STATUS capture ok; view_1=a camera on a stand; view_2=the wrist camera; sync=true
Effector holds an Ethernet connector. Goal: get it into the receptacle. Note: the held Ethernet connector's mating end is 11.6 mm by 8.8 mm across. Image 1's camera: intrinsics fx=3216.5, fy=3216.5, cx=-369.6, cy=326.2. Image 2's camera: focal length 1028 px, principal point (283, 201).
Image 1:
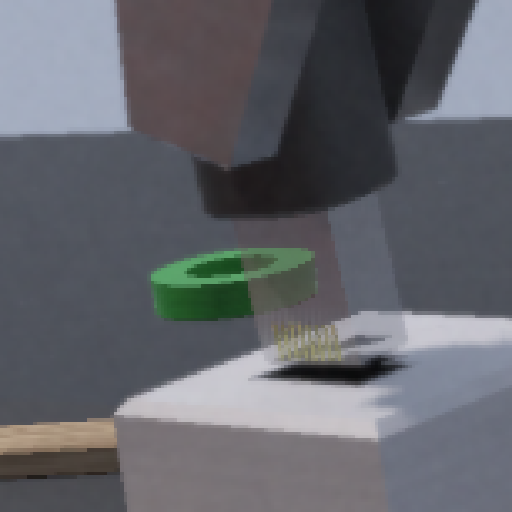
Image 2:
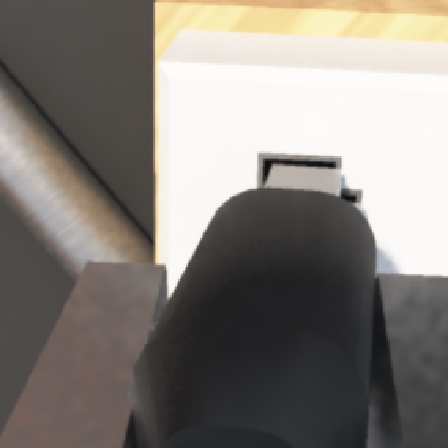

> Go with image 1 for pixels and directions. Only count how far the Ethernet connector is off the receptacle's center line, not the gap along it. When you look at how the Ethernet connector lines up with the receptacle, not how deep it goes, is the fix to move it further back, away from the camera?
No

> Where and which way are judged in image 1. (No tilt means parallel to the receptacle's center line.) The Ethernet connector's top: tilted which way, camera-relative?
Toward the camera.

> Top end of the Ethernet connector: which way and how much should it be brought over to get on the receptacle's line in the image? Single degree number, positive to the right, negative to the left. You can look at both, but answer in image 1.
4°

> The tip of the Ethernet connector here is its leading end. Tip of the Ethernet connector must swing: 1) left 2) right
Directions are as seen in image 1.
1

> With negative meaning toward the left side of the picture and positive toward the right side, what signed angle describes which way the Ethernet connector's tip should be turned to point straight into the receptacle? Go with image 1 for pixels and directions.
-4°
